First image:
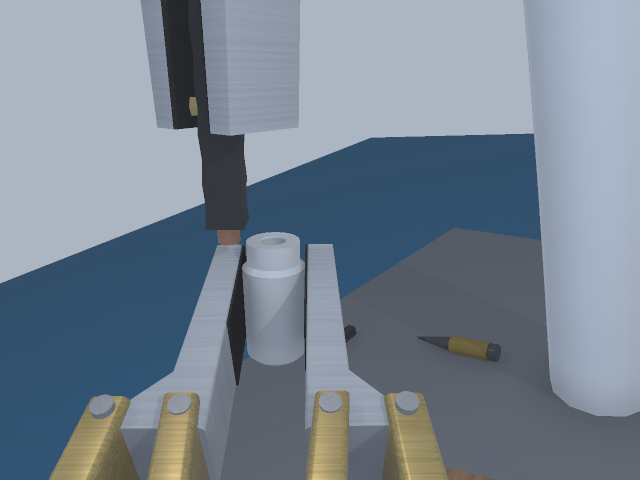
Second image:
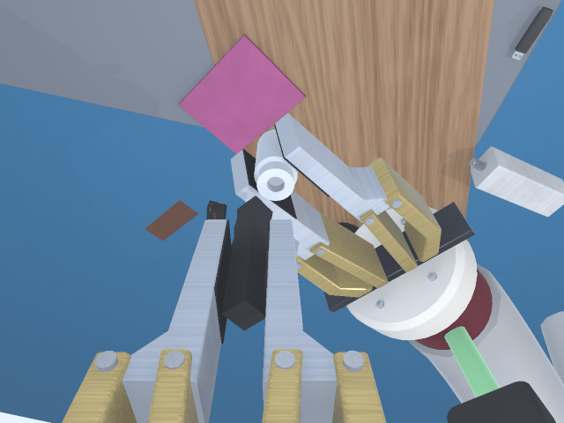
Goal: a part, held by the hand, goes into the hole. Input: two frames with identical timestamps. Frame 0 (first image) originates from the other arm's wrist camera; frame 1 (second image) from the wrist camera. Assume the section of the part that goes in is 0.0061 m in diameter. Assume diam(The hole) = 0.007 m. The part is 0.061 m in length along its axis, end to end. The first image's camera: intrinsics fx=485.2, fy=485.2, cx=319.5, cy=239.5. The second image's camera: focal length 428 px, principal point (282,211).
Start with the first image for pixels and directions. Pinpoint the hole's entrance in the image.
(272,240)

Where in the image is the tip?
(229,241)

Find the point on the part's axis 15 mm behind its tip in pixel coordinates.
(225,189)

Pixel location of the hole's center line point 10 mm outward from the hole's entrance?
(271,206)

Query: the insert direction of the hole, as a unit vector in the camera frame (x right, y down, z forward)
[0.01, 0.94, 0.33]

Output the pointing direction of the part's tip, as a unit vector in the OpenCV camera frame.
[0.00, 0.95, 0.32]

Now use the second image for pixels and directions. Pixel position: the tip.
(255,203)

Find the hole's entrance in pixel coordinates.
(275,185)

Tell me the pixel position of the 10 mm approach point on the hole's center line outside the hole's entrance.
(275,198)

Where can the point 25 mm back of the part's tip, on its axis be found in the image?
(252,240)

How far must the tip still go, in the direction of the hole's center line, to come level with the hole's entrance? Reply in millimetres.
0.2 mm

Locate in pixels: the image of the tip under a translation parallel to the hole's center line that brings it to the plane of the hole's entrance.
(255,203)

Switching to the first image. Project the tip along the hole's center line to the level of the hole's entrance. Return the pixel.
(229,242)

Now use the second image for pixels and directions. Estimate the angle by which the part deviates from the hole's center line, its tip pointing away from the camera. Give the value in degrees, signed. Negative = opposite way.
0

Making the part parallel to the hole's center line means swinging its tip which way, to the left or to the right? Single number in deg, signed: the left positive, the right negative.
0

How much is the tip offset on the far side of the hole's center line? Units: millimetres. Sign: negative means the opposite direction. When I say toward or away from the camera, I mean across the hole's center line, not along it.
9.4

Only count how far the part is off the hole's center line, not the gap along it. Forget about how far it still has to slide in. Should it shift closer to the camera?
Yes
